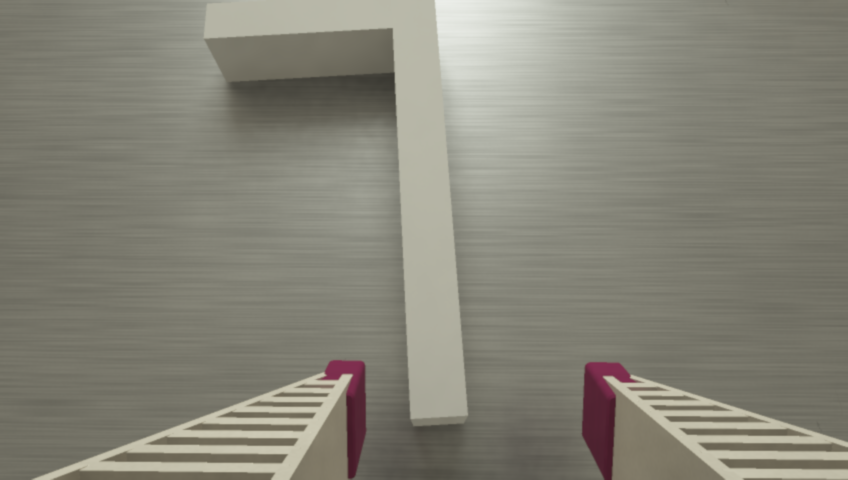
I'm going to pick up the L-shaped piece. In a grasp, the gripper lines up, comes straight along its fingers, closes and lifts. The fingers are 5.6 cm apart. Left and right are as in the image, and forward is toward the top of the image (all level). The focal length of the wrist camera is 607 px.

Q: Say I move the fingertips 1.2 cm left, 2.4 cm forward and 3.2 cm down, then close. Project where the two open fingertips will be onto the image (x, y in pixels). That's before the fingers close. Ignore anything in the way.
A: [341, 335] and [515, 336]

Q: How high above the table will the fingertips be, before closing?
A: 1.3 cm

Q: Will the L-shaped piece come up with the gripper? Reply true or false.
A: true

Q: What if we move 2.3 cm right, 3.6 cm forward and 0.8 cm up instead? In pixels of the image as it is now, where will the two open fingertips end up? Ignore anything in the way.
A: [452, 257] and [662, 258]

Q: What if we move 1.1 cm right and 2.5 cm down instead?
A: [411, 408] and [600, 410]
